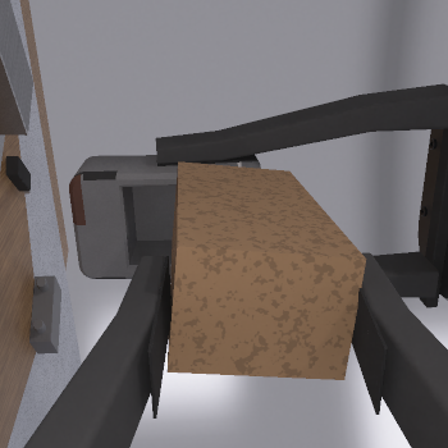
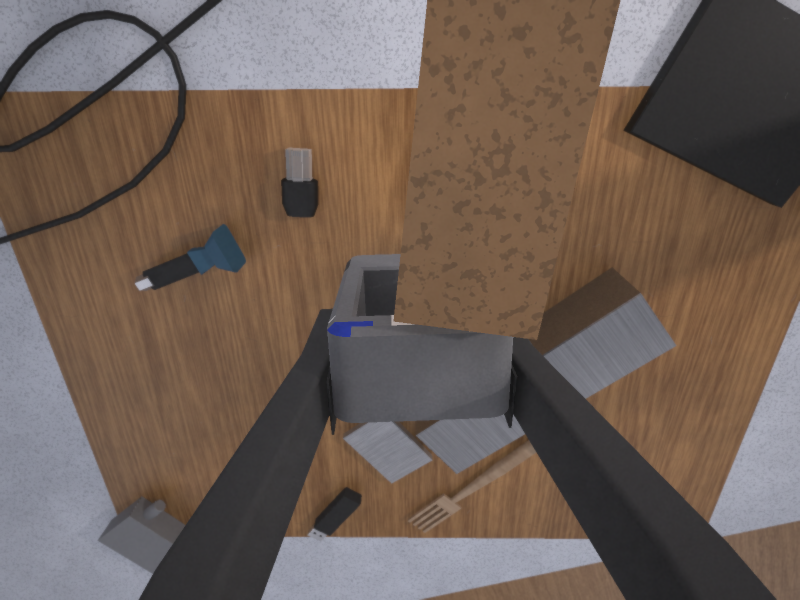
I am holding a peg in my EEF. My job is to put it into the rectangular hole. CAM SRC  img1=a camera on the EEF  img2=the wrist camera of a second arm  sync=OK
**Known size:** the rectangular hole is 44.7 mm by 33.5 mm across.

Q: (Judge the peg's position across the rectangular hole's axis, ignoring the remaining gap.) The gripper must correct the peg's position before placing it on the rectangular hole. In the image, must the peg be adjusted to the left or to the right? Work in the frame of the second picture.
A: To the left
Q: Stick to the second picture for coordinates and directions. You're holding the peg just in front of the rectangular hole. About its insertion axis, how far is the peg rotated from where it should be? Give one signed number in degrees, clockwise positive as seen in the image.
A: +6.7°
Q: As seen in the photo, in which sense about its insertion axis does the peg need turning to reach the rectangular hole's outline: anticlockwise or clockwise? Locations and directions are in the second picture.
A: anticlockwise
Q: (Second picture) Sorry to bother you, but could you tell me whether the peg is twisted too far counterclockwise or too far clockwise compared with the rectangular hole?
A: Clockwise
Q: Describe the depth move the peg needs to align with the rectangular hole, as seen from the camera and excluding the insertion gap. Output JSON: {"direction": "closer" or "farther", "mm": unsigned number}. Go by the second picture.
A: {"direction": "farther", "mm": 17.4}
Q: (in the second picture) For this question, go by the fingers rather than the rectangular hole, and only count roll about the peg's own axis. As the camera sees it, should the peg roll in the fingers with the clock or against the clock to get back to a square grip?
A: against the clock
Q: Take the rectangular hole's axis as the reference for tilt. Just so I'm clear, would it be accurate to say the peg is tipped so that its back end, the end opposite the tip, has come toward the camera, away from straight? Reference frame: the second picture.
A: Yes
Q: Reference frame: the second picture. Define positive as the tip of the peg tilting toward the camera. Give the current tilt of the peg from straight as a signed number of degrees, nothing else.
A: -3.4
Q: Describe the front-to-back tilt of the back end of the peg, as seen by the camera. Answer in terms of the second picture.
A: Leaning toward the camera
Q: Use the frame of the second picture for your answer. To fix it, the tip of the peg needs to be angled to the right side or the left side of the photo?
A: It needs to be angled to the right side.
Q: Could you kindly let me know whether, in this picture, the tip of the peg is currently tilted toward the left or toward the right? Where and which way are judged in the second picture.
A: The tip is tilted toward the left.
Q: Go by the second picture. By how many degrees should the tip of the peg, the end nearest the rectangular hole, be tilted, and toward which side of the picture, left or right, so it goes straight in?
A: 7.3° to the right
